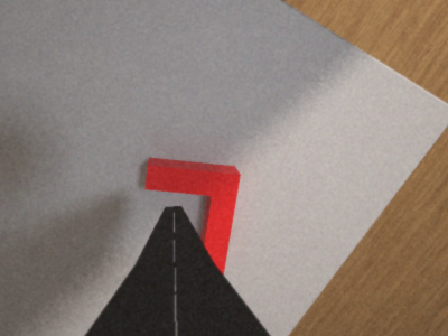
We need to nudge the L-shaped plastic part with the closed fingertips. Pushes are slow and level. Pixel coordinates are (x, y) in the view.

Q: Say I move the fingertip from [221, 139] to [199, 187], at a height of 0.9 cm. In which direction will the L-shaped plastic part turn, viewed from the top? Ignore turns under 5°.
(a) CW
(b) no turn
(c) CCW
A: c
